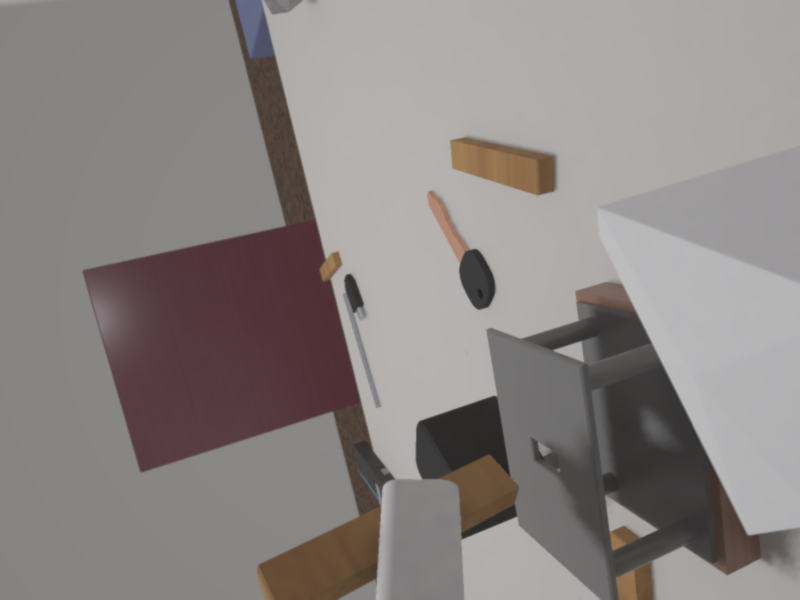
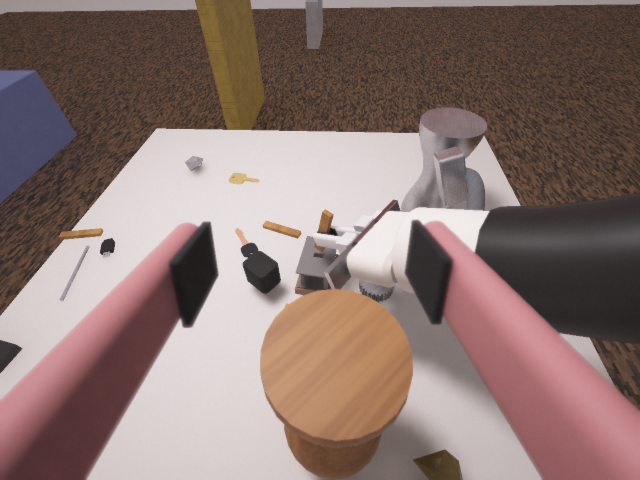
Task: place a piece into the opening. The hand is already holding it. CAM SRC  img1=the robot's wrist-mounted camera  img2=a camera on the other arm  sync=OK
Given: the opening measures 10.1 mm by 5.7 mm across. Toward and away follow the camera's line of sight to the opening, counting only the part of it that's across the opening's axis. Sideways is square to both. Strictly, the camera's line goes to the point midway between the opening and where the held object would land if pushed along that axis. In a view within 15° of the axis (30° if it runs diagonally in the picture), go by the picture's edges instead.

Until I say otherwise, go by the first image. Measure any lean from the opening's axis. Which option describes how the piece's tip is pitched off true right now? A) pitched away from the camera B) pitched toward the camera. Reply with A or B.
A
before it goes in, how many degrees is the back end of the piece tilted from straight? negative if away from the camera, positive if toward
+9°
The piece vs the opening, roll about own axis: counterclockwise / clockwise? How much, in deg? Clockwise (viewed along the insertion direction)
Clockwise, 27°
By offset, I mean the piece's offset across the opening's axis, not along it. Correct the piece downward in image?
No
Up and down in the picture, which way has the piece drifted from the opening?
Down
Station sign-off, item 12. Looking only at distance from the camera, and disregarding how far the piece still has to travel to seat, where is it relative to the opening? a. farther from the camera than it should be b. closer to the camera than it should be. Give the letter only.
b
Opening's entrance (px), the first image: (545, 458)
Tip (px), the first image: (503, 478)
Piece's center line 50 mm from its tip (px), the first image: (282, 590)
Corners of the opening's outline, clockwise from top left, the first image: (530, 438), (556, 454), (560, 479), (534, 461)
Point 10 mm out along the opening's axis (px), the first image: (505, 473)
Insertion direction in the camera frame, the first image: [0.92, -0.25, 0.31]
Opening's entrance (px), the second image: (318, 255)
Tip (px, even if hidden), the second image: (319, 248)
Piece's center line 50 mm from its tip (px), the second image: (327, 214)
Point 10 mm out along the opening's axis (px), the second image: (318, 249)
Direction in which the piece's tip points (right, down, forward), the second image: [-0.15, 0.65, 0.75]
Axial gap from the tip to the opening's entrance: 1.12 cm
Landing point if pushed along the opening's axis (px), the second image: (319, 255)
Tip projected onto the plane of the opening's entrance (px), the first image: (548, 460)
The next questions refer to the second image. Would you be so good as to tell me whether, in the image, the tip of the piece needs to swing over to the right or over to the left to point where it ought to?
It needs to swing 10° over to the right.
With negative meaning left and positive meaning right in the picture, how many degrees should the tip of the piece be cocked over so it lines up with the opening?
10°
